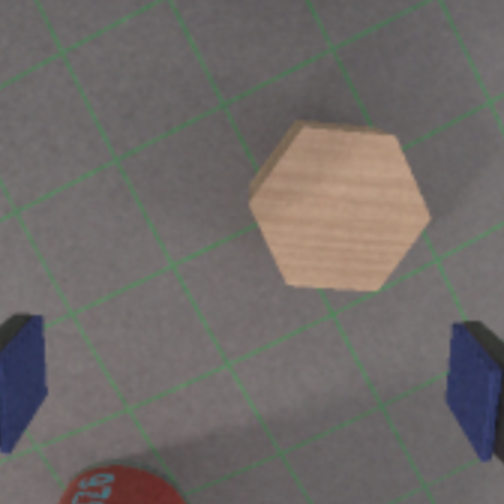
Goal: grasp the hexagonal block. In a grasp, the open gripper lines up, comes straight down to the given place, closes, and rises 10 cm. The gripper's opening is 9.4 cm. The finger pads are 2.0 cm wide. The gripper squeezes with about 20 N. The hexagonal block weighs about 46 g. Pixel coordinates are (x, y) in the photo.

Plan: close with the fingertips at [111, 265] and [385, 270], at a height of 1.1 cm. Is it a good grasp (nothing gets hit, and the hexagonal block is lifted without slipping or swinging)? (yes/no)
no
